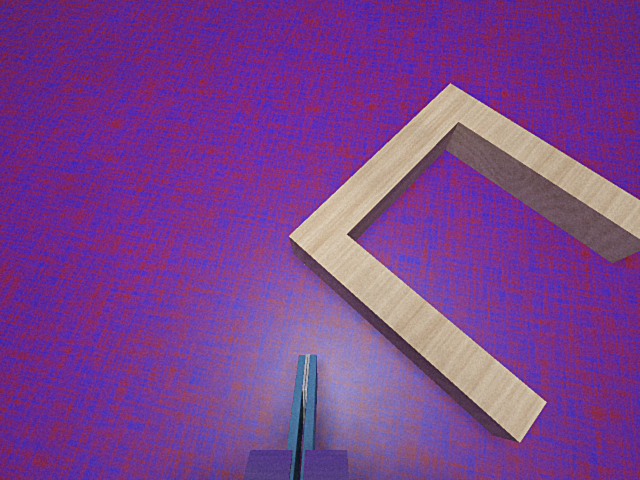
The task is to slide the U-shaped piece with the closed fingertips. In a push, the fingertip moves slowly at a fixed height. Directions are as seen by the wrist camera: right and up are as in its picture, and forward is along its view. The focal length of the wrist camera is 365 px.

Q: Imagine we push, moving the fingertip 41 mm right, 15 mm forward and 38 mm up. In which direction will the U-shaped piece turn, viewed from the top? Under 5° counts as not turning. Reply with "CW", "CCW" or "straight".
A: straight
